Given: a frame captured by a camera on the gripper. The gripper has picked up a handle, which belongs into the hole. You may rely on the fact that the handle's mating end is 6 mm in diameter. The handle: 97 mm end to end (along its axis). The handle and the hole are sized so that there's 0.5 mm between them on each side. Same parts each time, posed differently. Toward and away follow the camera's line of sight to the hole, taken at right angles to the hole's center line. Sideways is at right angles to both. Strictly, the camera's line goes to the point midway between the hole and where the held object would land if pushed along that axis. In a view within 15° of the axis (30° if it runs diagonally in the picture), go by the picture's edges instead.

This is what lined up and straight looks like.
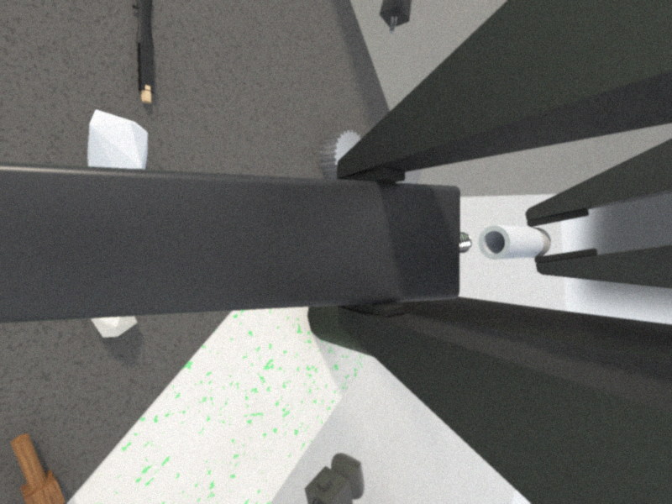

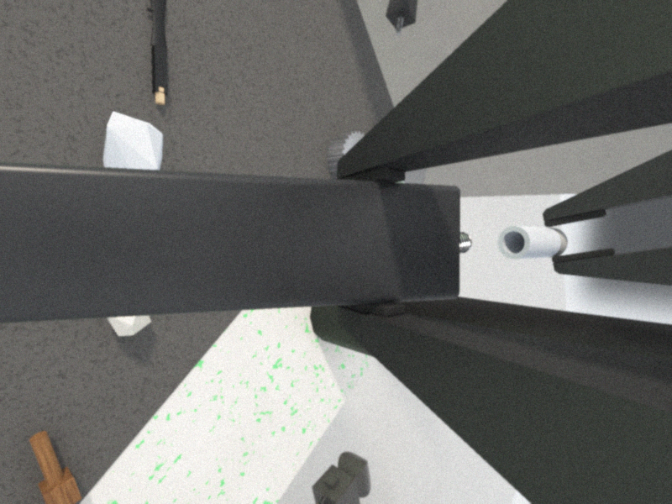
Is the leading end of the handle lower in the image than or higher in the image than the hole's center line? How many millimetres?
0.0 mm

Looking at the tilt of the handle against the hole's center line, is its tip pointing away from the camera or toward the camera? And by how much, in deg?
0°

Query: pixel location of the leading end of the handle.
(463, 242)

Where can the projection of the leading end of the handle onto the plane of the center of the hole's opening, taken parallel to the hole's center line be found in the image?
(507, 242)

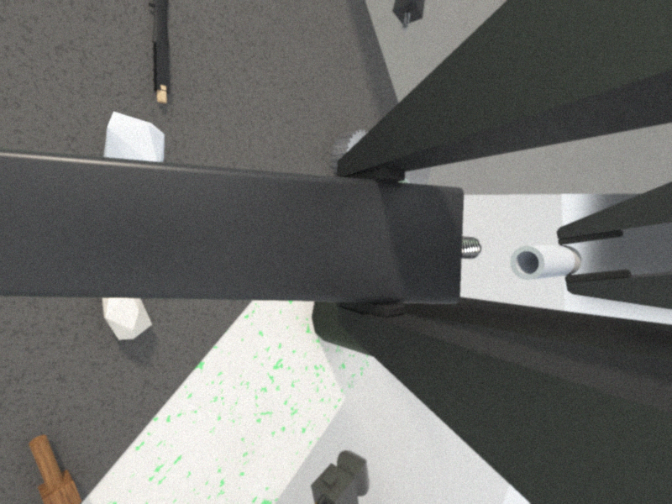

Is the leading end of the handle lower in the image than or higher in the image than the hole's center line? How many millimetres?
Higher, 4.7 mm

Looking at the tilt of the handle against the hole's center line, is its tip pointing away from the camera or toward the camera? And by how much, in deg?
Toward, 5°

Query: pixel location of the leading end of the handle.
(472, 248)

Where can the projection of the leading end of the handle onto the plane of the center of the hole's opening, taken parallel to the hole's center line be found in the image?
(518, 247)

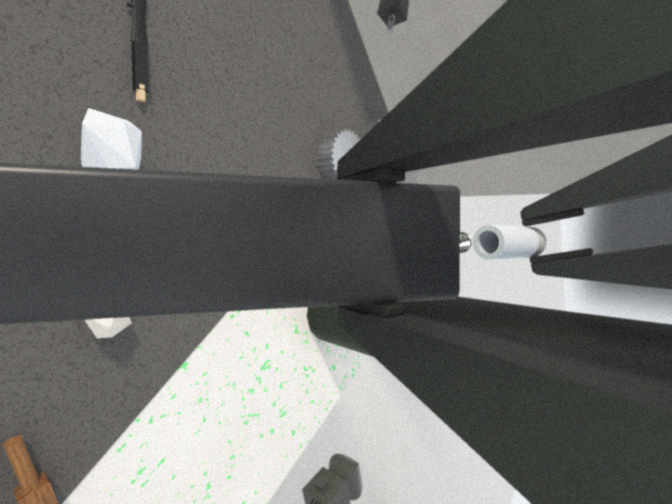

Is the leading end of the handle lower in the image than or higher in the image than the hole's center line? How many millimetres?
0.0 mm

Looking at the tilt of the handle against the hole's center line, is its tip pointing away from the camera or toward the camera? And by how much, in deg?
0°

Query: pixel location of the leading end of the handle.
(462, 242)

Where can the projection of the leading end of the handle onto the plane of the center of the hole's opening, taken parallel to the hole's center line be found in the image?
(488, 242)

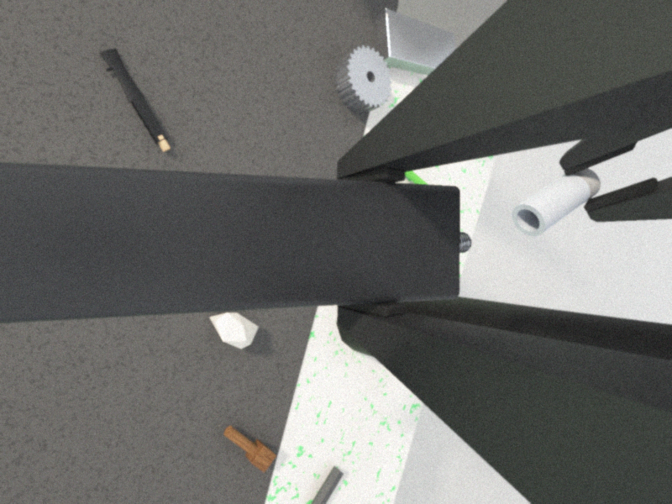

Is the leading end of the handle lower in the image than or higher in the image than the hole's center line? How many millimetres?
Higher, 5.0 mm

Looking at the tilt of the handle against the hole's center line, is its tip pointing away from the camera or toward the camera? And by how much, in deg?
Away, 26°

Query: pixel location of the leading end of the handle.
(463, 242)

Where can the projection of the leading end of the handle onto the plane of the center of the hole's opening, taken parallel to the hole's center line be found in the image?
(510, 210)

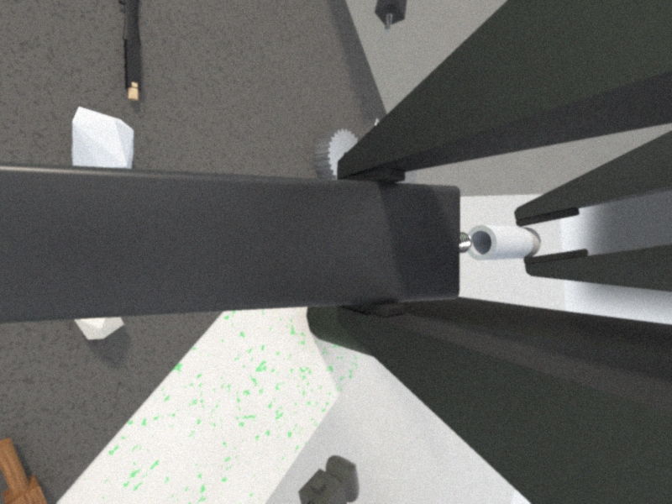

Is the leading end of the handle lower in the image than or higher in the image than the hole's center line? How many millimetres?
Higher, 0.1 mm

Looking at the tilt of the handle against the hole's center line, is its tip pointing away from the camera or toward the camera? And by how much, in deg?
0°

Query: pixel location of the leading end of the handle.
(462, 242)

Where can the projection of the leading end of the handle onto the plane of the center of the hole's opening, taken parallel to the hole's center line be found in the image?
(479, 242)

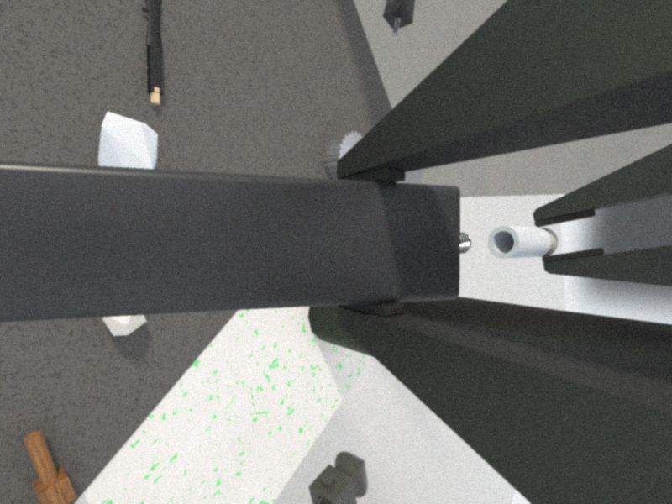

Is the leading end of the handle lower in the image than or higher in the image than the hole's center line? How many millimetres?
Lower, 0.2 mm

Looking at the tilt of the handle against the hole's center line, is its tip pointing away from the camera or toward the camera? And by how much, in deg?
0°

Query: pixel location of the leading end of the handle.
(462, 242)

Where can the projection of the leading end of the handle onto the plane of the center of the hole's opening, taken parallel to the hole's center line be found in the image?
(502, 242)

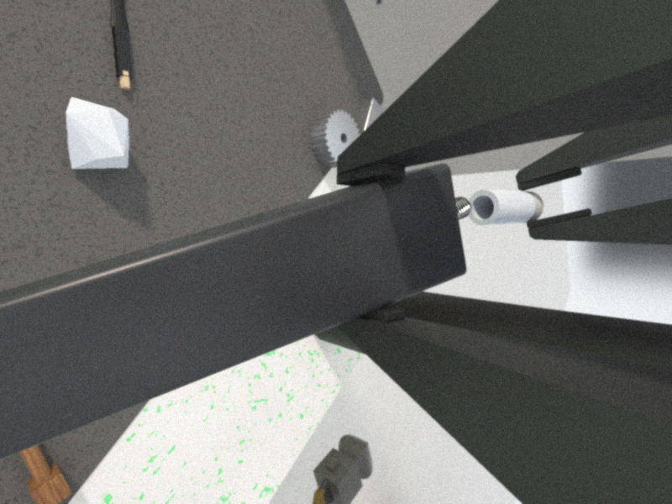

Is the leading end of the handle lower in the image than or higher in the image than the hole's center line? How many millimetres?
Higher, 0.4 mm

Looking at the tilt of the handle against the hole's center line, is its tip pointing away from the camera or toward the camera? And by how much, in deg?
0°

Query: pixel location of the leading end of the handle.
(462, 206)

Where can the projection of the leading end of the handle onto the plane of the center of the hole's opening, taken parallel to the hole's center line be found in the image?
(483, 206)
